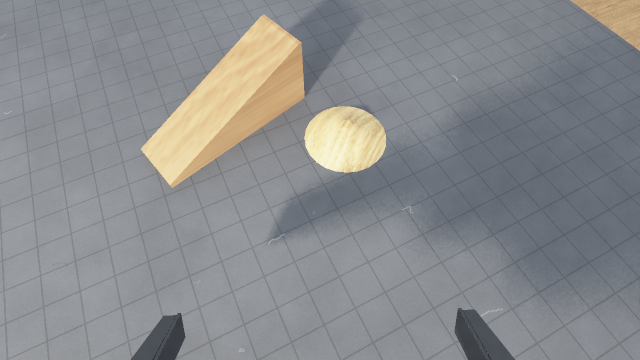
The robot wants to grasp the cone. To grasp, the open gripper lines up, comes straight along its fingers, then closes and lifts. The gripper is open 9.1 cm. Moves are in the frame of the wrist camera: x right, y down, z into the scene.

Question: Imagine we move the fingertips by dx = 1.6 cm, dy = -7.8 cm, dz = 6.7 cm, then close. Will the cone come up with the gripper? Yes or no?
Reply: No
